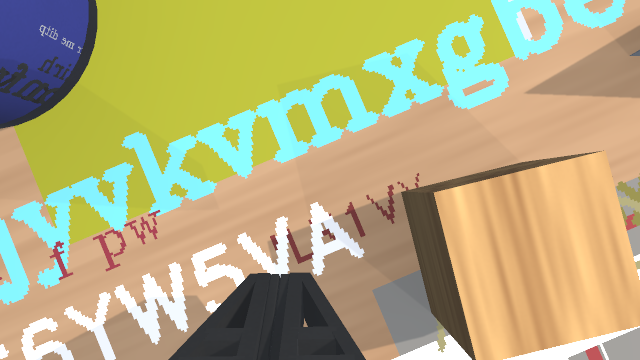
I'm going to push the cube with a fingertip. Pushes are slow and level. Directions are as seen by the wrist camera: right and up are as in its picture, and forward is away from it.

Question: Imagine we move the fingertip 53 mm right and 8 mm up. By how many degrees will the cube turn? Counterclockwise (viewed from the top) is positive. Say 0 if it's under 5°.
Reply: 0

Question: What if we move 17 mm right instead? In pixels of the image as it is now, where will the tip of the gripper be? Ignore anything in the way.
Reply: (356, 290)

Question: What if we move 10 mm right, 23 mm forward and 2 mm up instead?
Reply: (325, 261)

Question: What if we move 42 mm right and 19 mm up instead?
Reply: (465, 204)
